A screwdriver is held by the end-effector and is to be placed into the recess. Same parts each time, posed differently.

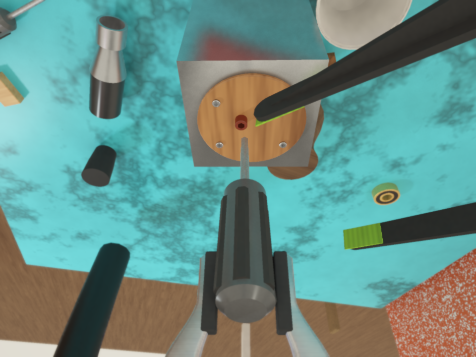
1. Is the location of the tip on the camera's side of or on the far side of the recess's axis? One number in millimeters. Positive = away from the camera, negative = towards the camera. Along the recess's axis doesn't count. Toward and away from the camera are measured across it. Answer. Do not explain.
-5
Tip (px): (244, 139)
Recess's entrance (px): (241, 125)
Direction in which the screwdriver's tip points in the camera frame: [0.01, -0.59, 0.81]

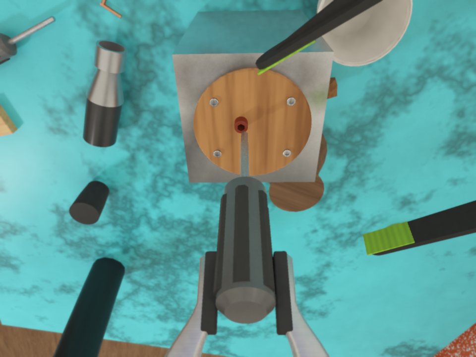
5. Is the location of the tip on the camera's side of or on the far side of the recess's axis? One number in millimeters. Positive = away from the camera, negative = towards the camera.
3
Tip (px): (244, 134)
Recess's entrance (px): (241, 127)
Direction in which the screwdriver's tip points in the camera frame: [0.01, -0.62, 0.78]

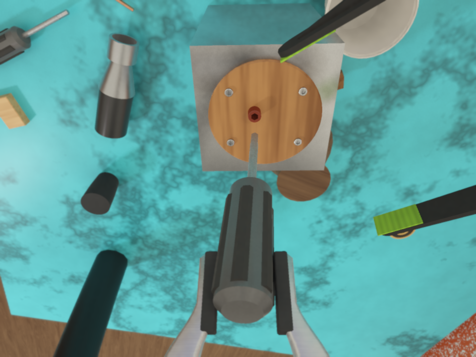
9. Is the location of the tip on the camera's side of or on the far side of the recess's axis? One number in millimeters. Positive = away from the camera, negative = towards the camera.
5
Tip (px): (254, 135)
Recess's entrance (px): (254, 116)
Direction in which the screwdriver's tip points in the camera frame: [0.08, -0.61, 0.79]

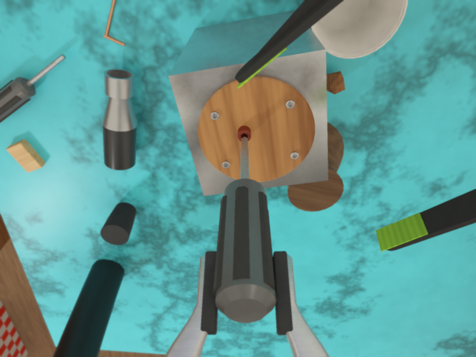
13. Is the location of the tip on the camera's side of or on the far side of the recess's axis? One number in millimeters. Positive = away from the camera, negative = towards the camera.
1
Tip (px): (244, 139)
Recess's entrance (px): (244, 136)
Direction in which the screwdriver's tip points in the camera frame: [0.01, -0.59, 0.81]

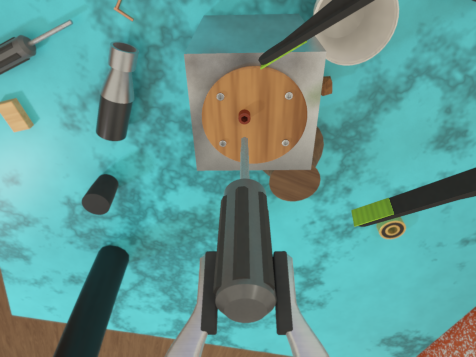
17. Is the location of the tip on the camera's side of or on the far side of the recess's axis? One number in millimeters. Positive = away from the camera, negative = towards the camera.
0
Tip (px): (244, 139)
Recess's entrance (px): (244, 119)
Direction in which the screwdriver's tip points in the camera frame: [0.01, -0.59, 0.81]

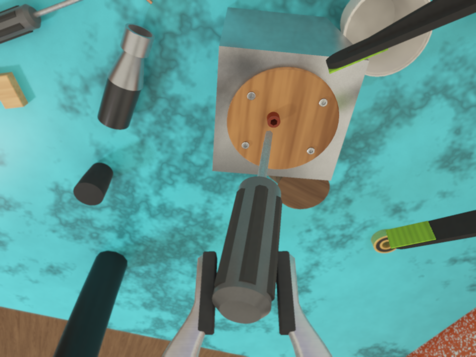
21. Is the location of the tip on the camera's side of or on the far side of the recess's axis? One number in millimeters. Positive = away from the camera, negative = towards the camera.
-2
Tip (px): (269, 133)
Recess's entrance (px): (273, 122)
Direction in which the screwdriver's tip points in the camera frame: [0.16, -0.62, 0.77]

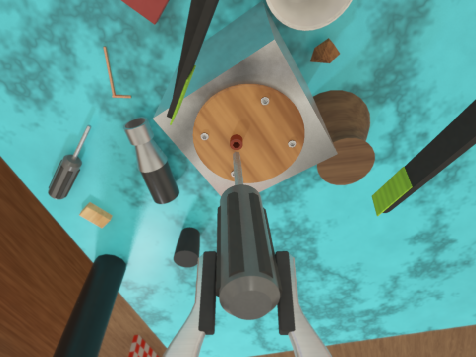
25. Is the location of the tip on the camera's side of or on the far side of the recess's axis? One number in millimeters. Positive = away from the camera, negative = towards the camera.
1
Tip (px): (236, 154)
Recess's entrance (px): (236, 145)
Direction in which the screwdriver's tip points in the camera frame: [-0.04, -0.49, 0.87]

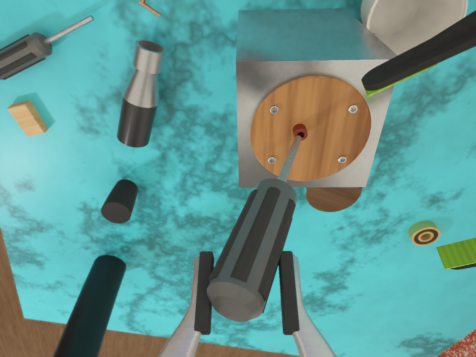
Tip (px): (298, 138)
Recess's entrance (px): (300, 135)
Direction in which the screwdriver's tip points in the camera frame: [0.33, -0.59, 0.74]
